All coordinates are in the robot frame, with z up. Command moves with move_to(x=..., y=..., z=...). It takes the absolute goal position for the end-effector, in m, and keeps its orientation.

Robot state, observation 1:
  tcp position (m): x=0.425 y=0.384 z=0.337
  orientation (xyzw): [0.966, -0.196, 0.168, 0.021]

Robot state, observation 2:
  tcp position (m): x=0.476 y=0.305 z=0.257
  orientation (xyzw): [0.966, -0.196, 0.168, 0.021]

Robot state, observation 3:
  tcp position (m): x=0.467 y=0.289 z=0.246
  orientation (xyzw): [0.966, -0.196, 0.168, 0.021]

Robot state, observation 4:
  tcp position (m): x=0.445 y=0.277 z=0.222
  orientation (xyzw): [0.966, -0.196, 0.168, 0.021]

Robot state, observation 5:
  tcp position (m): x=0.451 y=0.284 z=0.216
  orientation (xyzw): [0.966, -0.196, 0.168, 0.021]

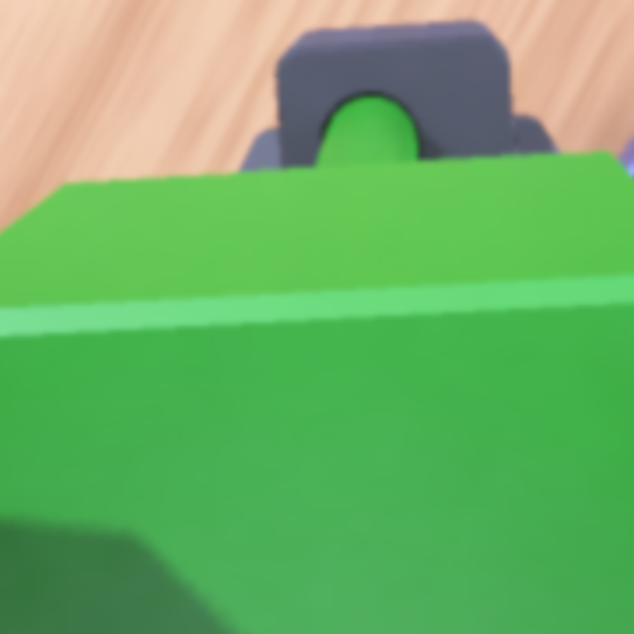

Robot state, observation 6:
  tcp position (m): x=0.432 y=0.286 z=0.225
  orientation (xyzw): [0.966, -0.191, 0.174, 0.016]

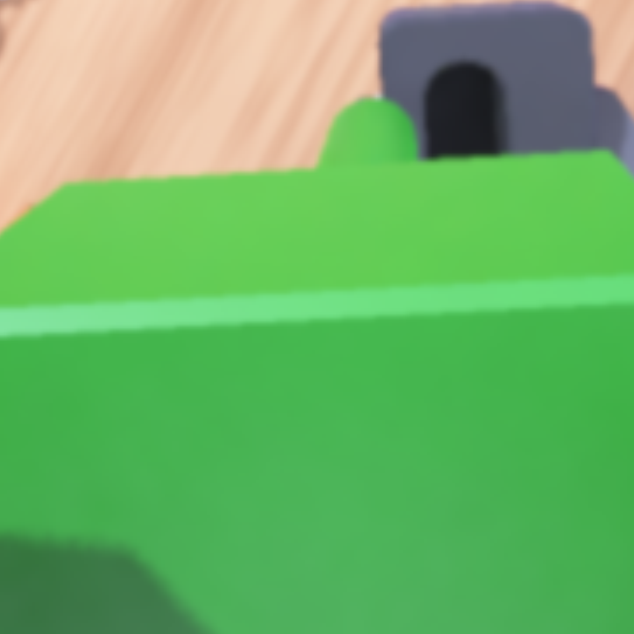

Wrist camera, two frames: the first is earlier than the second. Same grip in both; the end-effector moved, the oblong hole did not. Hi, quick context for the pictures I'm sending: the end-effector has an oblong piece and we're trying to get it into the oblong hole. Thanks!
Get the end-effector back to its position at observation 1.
move_to(x=0.425, y=0.384, z=0.337)
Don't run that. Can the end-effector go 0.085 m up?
move_to(x=0.432, y=0.286, z=0.310)
